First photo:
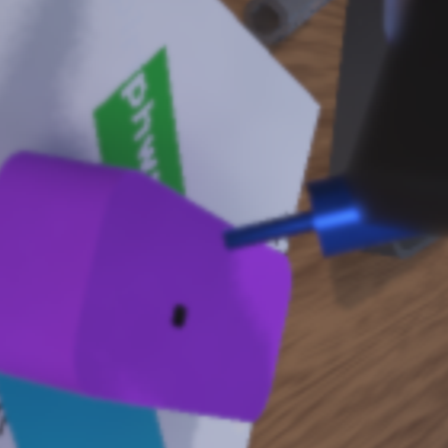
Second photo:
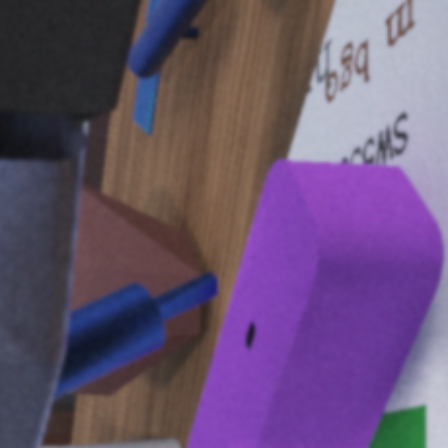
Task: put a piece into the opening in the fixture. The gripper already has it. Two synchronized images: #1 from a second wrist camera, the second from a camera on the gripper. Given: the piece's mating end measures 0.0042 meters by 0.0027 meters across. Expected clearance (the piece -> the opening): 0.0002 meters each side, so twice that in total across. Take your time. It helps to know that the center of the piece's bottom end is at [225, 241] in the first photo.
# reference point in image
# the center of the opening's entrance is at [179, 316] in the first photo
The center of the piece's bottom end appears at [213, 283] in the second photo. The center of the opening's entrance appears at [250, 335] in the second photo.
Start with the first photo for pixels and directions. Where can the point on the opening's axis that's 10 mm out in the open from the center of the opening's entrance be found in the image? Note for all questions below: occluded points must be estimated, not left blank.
[237, 328]
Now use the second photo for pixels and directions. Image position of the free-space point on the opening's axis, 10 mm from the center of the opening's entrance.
[194, 332]
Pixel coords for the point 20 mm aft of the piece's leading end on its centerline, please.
[106, 334]
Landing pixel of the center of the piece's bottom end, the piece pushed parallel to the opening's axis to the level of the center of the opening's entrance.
[292, 287]
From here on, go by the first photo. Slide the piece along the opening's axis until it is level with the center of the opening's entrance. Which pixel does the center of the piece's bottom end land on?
[145, 226]
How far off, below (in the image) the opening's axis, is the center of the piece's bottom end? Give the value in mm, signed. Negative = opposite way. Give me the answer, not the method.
-11.9
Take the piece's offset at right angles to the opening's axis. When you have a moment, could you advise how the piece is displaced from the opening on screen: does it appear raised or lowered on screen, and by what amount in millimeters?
Raised, 11.9 mm
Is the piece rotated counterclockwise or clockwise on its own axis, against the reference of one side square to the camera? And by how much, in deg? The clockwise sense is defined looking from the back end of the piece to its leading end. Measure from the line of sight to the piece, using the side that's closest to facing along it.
Unclear from this view: probably between 49.0° clockwise and 0.0°. A closer look or another angle would help.
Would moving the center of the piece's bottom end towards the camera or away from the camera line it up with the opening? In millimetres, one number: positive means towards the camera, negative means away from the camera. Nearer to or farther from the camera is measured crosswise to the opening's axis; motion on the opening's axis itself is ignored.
-16.3
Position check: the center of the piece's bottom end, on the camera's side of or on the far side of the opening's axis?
camera's side
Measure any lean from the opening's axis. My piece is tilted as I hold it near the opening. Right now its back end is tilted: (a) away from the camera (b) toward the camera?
a
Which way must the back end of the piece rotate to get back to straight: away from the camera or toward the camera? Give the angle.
Toward the camera, 17.4°
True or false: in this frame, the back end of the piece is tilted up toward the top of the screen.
True
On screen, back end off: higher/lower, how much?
Higher, 23.9°
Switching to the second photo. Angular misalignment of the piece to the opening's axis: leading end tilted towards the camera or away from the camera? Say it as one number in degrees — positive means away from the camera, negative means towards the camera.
14.0
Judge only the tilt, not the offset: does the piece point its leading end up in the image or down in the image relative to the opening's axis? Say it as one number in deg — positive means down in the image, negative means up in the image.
-25.9
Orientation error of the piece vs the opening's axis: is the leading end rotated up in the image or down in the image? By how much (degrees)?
up, 25.9°
